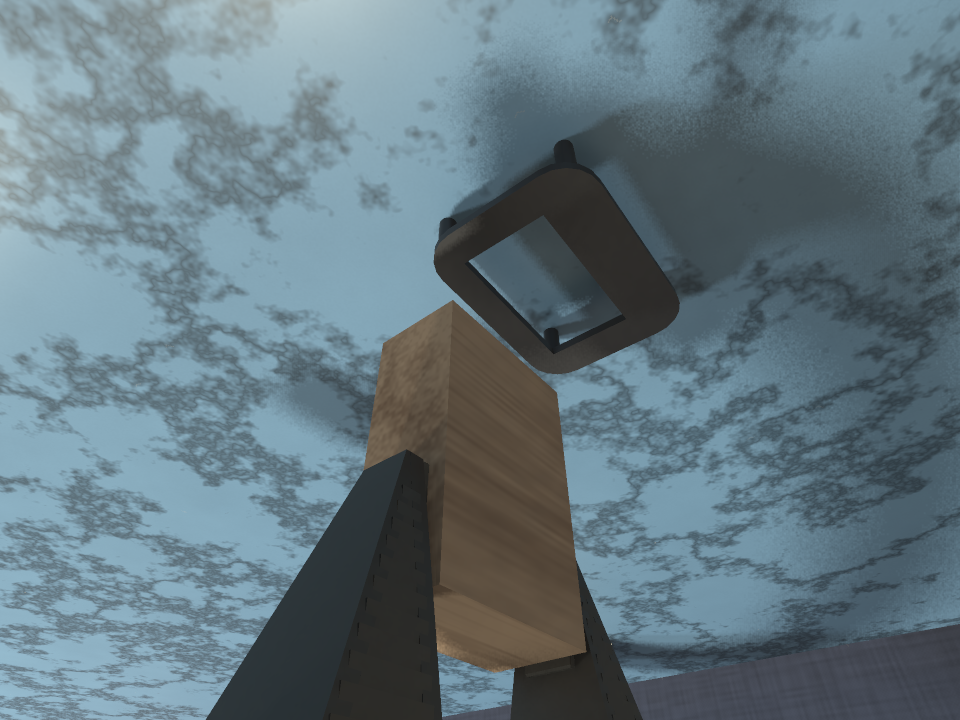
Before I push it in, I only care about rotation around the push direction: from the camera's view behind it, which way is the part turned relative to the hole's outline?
Counterclockwise

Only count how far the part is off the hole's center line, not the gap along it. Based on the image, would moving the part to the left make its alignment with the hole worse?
Yes

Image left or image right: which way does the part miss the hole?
Image left
